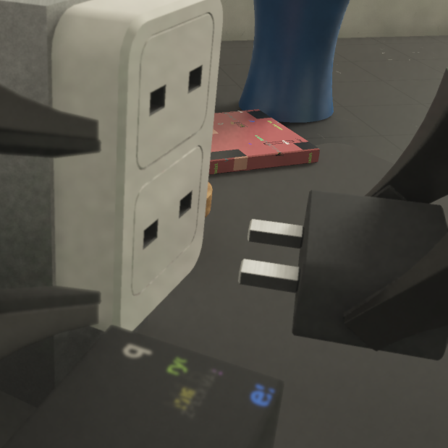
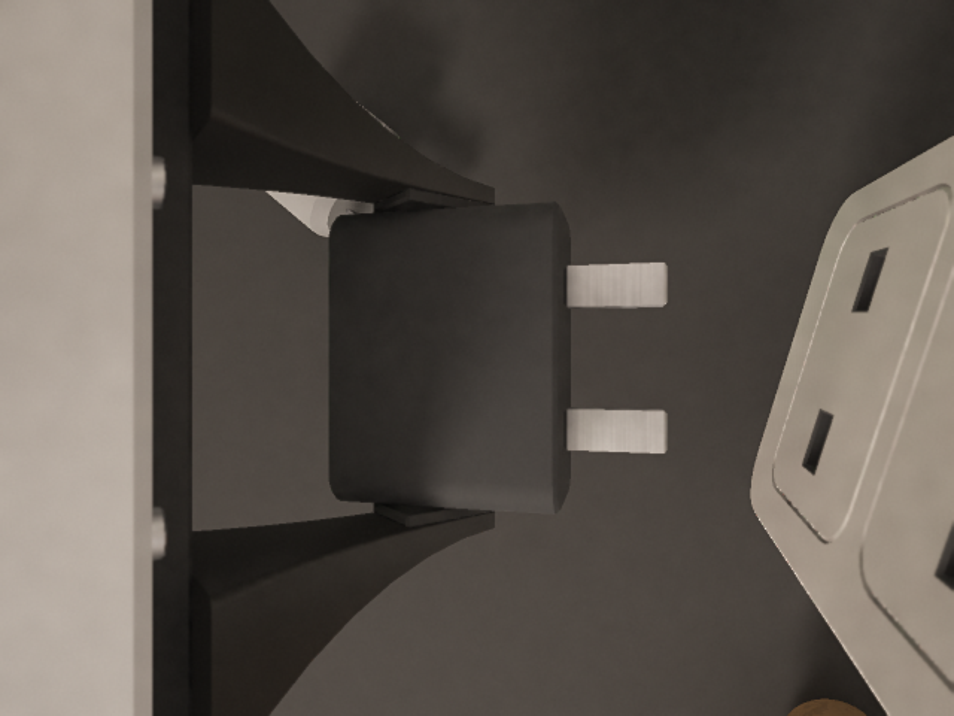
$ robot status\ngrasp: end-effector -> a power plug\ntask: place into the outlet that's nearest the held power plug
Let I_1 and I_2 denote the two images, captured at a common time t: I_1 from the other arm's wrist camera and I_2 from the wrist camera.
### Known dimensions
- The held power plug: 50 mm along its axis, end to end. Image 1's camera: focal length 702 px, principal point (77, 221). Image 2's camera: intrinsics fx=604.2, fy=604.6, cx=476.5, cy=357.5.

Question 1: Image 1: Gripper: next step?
Tilt the power plug's tail end 7.7 degrees down in the image and 13.2 degrees towards the camera, pivoting on its tip. Twist it 3.4 degrees clockwise, as seen from its tail end. Shift the power plug 2.6 mm up in the image and 7.9 mm towards the camera. Then guide it straight in.
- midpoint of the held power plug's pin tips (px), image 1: (244, 249)
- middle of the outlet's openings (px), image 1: (168, 218)
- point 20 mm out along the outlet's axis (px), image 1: (235, 237)
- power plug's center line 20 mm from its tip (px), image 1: (319, 260)
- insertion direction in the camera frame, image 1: [-0.84, -0.25, 0.49]
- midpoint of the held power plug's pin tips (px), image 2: (666, 357)
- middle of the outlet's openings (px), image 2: (842, 362)
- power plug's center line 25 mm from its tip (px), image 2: (504, 357)
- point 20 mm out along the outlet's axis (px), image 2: (689, 324)
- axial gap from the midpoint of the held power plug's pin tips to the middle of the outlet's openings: 21.2 mm
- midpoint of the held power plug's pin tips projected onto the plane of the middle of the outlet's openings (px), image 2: (815, 396)
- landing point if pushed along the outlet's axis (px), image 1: (176, 230)
